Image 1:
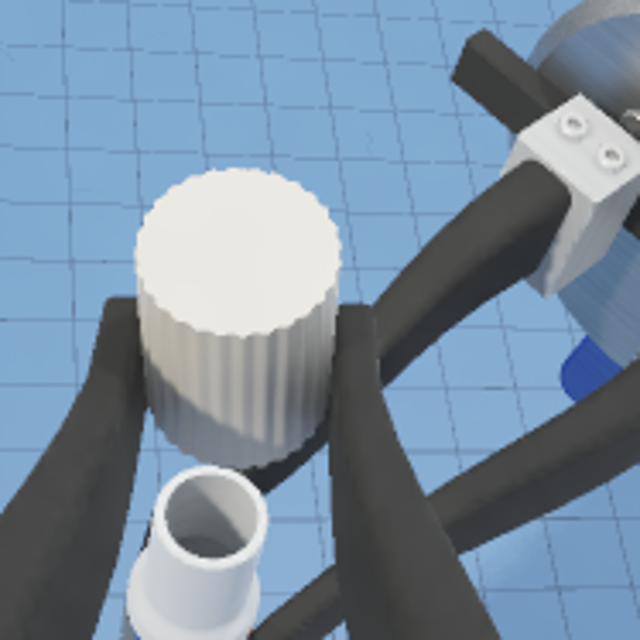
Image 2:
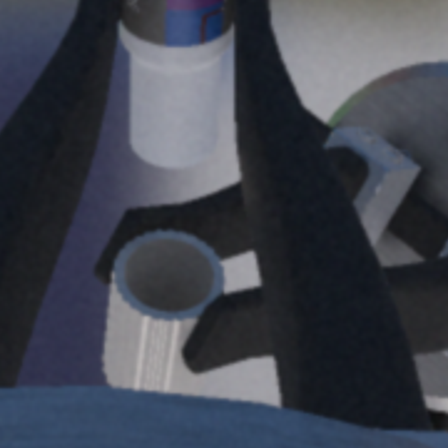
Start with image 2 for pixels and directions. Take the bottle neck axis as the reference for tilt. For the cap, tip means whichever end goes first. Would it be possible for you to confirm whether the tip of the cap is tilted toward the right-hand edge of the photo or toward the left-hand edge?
It is tilted toward the right-hand edge.

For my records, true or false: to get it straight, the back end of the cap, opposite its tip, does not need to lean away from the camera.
True

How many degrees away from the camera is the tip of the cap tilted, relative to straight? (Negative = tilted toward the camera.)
-5°

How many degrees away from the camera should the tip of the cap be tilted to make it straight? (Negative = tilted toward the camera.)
5°
